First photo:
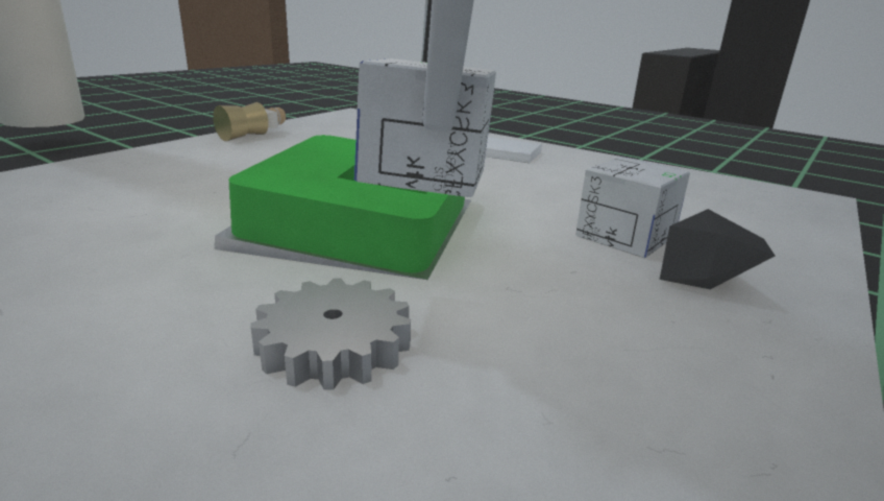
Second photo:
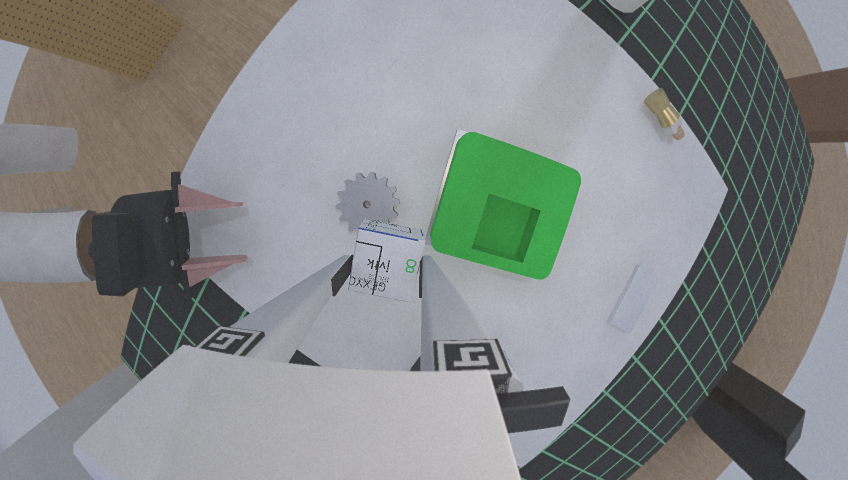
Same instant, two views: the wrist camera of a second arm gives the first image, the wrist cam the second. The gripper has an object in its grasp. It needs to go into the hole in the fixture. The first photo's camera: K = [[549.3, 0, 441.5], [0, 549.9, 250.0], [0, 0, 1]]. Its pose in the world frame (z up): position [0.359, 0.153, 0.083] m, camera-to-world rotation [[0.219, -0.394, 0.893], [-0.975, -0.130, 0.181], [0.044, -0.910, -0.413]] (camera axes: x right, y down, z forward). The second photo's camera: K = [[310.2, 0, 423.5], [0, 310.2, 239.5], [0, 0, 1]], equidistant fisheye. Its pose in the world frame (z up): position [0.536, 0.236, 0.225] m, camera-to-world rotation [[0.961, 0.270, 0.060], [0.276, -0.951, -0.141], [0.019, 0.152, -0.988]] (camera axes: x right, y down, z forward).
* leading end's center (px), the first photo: (423,176)
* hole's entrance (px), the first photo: (394,173)
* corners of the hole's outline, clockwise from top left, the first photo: (336,177), (367,155), (446,169), (426,194)
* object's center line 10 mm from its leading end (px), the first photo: (426,146)
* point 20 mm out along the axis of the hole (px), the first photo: (397,131)
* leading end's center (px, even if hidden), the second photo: (387,250)
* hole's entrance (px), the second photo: (506,229)
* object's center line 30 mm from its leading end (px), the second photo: (385,264)
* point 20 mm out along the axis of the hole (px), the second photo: (514,234)
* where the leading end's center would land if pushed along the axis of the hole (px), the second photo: (392,241)
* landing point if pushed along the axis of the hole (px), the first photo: (416,249)
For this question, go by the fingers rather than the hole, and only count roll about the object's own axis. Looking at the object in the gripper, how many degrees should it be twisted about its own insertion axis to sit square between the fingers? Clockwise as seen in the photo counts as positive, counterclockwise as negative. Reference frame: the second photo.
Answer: -13°
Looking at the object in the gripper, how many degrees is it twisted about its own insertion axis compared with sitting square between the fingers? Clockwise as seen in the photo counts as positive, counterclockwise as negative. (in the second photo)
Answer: 13°
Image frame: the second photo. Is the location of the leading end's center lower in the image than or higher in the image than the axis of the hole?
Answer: lower
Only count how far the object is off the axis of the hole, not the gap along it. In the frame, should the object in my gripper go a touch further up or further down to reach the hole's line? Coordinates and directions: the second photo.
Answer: up
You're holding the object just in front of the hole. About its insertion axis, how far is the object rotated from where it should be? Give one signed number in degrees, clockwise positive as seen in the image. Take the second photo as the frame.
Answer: -3°
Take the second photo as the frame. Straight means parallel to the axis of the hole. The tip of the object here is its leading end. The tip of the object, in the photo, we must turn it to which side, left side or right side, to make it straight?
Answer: right
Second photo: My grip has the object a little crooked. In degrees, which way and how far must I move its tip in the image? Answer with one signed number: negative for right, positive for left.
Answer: -4°
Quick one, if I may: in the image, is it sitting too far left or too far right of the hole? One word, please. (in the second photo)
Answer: left
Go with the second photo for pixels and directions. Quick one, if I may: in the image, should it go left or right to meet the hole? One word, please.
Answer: right
